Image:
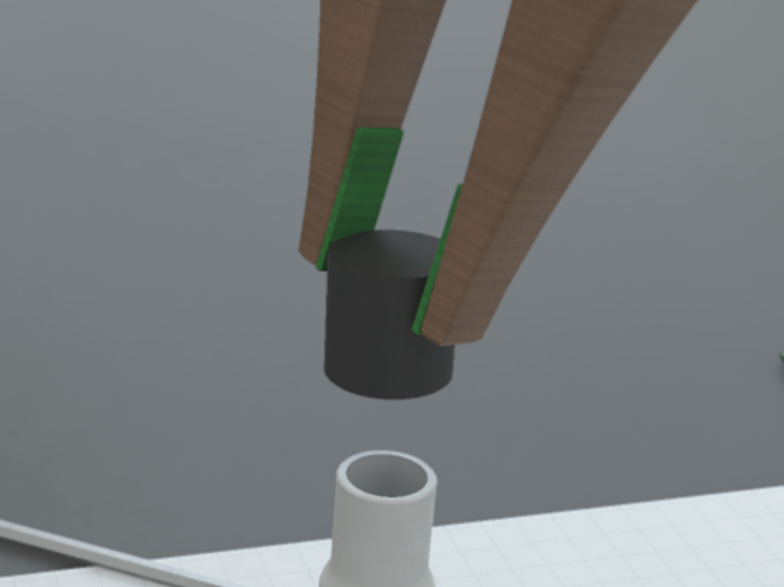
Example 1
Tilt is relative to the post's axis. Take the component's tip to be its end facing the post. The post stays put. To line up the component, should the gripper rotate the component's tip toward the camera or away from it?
Rotate the tip 2° away from the camera.

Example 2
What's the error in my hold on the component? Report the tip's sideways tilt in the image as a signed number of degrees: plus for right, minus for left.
2°

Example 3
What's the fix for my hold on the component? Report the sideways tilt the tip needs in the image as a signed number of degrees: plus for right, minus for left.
-2°

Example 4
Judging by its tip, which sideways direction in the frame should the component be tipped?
Left

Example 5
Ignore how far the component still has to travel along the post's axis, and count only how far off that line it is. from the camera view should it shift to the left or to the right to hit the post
to the right

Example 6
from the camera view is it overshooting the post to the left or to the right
to the left

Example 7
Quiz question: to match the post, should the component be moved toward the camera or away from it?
Away from it
